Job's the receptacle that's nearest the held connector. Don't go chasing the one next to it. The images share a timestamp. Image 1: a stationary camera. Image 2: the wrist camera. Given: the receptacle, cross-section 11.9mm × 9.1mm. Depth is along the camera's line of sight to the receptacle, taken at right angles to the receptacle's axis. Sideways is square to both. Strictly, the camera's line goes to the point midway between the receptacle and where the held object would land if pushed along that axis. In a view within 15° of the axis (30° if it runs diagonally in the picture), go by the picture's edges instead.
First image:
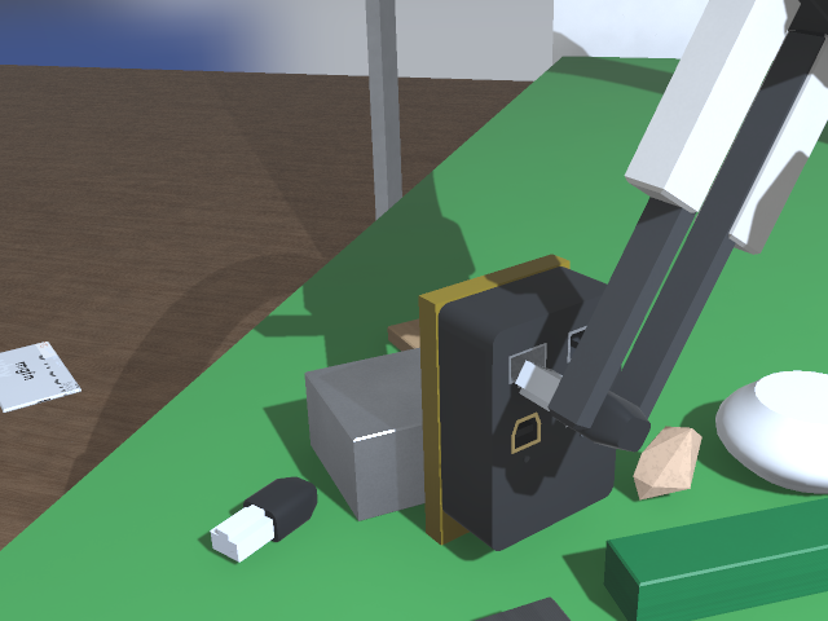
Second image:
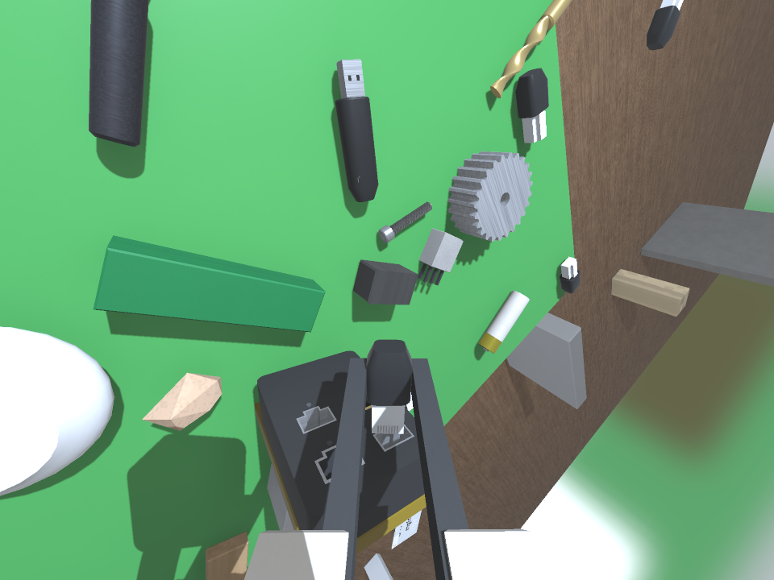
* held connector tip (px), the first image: (533, 376)
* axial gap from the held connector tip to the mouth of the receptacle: 1.4 mm
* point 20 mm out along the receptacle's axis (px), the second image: (397, 393)
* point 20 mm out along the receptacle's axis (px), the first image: (582, 391)
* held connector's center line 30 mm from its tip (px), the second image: (389, 359)

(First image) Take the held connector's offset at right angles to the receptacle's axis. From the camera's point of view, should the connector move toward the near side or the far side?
Toward the near side.

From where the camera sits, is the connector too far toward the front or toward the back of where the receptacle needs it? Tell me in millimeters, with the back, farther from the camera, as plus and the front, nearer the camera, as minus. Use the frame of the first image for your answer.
+2.6 mm
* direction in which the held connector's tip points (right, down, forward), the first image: [-0.60, -0.36, 0.72]

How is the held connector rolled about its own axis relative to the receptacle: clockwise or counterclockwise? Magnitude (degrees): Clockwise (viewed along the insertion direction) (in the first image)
clockwise, 32.0 deg

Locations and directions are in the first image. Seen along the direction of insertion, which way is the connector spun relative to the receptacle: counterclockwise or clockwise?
It's spun clockwise.
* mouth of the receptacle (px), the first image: (527, 363)

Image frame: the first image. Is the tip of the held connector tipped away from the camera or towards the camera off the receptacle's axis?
towards

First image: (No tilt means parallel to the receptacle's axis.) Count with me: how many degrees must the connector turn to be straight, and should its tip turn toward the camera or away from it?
2.5 degrees, away from the camera.

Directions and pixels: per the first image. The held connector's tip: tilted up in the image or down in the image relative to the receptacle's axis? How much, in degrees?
up, 1.7 deg
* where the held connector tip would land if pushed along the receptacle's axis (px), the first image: (529, 374)
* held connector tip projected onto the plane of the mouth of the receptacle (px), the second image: (387, 429)
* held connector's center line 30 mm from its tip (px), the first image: (618, 425)
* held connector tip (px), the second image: (387, 427)
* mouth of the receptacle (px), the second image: (393, 435)
